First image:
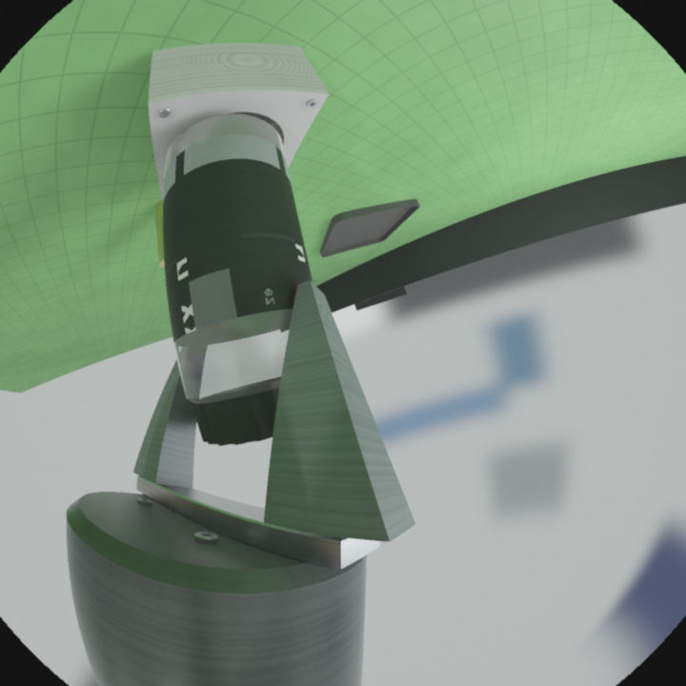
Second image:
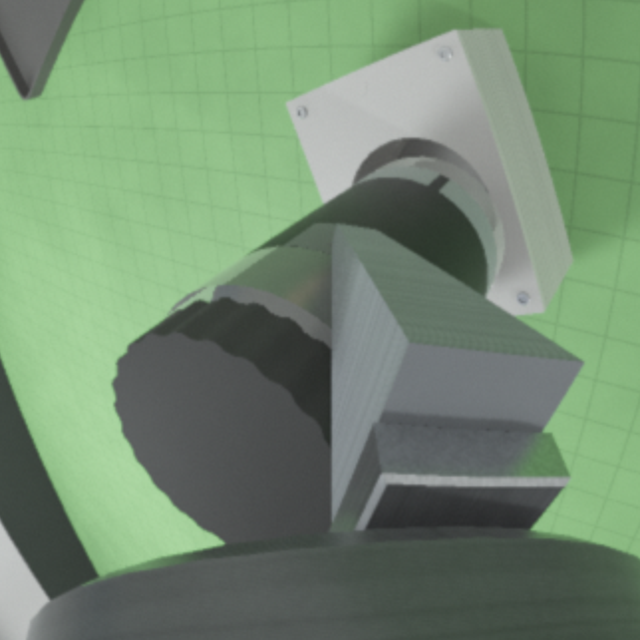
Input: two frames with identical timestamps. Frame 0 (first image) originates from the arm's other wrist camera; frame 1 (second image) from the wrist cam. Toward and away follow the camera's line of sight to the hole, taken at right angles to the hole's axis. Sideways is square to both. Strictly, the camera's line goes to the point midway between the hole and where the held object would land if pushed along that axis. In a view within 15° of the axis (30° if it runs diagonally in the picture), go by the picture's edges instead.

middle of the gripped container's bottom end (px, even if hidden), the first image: (224, 155)
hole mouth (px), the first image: (228, 154)
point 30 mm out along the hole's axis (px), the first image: (242, 205)
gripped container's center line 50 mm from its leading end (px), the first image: (234, 256)
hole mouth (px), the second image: (418, 218)
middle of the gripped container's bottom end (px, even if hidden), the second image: (426, 234)
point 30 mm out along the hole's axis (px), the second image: (371, 250)
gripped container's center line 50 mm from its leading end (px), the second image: (363, 305)
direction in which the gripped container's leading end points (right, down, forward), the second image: [0.45, -0.40, 0.80]
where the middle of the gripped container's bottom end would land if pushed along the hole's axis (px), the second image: (432, 230)
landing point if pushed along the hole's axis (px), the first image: (222, 148)
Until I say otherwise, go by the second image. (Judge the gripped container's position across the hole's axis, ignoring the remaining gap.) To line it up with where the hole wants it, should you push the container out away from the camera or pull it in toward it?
Push out
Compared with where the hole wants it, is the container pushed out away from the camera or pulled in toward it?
Pulled in
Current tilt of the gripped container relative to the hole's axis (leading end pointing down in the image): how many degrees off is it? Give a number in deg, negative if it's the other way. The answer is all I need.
-5
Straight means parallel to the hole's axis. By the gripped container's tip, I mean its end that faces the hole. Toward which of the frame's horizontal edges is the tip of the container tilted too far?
Toward the top edge
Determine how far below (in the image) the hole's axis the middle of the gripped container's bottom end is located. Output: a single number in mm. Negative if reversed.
5.7
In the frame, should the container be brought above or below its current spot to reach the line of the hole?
Above
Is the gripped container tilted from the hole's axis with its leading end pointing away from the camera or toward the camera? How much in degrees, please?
away, 6 deg
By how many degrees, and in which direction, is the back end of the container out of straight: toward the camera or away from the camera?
6°, toward the camera
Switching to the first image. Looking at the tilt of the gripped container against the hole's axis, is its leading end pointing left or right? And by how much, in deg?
right, 7 deg
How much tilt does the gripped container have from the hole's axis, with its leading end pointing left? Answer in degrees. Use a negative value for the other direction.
-7
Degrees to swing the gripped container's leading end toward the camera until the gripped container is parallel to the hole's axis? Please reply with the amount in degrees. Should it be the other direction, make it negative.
4
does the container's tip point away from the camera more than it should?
yes
